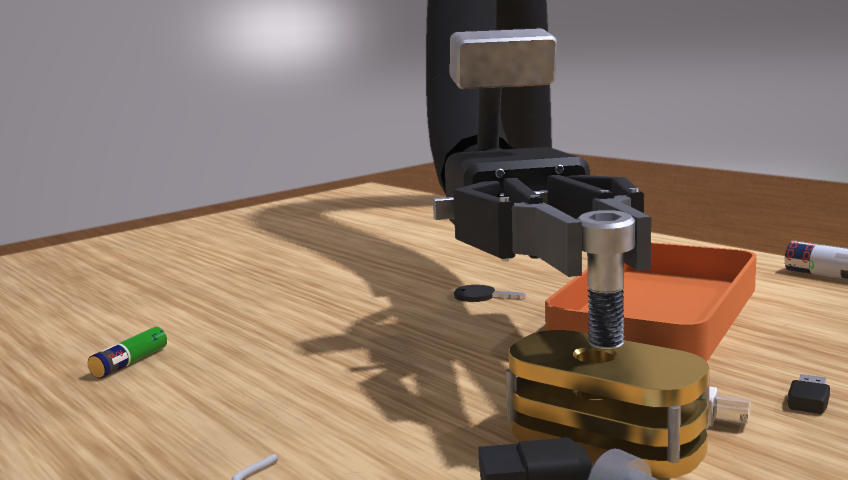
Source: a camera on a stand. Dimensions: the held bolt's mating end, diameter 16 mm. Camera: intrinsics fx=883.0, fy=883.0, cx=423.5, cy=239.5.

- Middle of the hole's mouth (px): x=595, y=354
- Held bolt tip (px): x=606, y=342
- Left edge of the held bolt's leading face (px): x=589, y=342
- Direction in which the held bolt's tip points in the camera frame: [0.07, 0.96, 0.29]
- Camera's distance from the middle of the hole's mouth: 40.6 cm
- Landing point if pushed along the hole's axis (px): x=606, y=353
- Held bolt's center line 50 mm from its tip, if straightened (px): x=605, y=234
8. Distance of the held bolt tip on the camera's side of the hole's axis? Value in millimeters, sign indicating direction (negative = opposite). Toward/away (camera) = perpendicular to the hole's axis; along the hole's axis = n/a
-1.2
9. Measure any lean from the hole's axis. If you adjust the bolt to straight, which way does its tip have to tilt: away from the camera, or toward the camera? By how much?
Toward the camera, 2.5 degrees
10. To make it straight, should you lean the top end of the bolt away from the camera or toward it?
away
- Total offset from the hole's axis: 5.0 mm
